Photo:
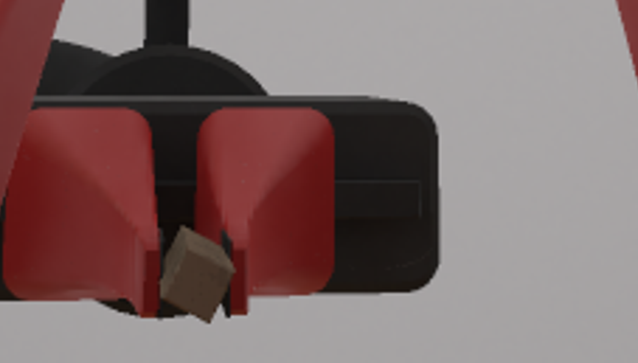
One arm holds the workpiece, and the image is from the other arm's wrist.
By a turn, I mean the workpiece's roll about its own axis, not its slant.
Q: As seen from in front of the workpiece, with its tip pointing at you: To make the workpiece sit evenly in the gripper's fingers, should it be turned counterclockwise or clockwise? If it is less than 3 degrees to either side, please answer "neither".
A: Counterclockwise

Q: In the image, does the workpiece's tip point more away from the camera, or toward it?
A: Toward

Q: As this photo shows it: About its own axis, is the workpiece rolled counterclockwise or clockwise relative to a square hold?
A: Clockwise
